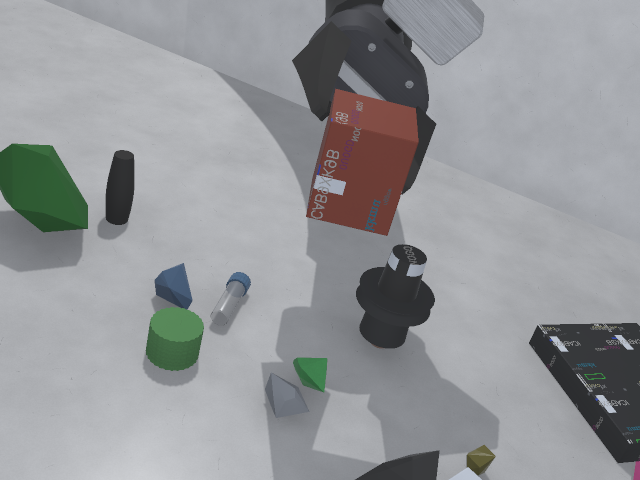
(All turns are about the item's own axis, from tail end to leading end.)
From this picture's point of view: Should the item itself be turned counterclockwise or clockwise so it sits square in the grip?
Clockwise
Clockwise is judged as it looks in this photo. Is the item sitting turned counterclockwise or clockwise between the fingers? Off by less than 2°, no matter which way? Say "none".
Counterclockwise
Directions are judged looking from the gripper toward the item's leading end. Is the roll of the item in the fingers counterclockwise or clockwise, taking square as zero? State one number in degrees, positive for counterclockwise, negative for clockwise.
-30.8
